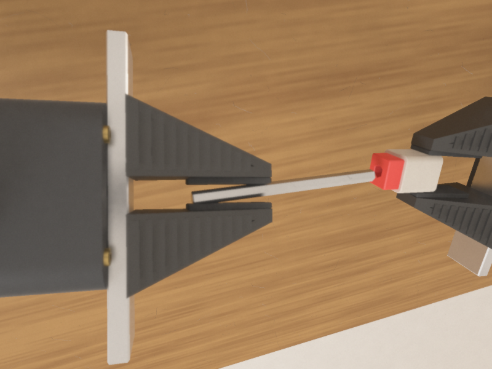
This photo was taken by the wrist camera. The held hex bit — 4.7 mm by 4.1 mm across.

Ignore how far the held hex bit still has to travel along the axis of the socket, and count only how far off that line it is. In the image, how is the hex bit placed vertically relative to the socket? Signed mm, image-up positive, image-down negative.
-1.5 mm
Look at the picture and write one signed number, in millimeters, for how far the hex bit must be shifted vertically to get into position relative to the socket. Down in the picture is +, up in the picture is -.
-1.5 mm
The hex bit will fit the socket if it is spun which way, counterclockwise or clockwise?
clockwise
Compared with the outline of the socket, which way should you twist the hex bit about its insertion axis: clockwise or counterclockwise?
Twist it clockwise.
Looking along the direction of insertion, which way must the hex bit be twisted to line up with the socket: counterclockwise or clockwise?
clockwise
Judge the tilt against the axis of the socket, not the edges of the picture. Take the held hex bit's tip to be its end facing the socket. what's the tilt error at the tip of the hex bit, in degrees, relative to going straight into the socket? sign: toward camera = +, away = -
-2.5°
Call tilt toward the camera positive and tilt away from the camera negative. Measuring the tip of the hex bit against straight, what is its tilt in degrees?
-2.5°
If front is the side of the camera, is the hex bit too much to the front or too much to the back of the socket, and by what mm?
Too much to the front, 3.7 mm.
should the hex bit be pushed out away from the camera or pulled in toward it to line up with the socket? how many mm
pushed out away from the camera, 3.7 mm
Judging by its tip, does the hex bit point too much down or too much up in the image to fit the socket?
up
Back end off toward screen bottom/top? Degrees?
Toward screen bottom, 4.9°
